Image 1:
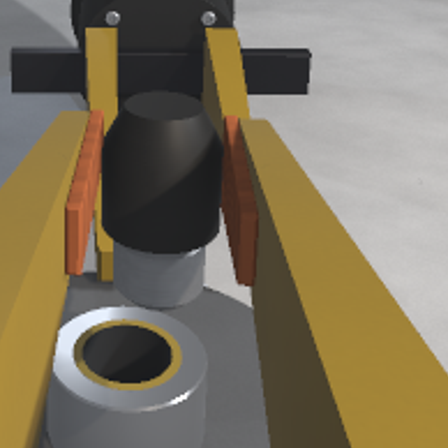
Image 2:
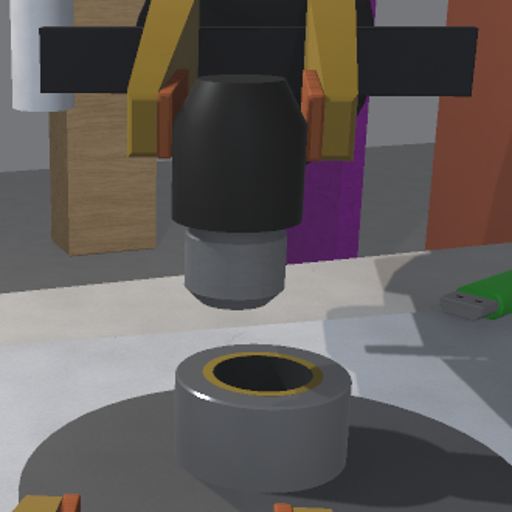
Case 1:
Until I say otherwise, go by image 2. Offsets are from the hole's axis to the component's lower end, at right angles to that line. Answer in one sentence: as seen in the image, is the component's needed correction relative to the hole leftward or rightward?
Its needed correction is rightward.
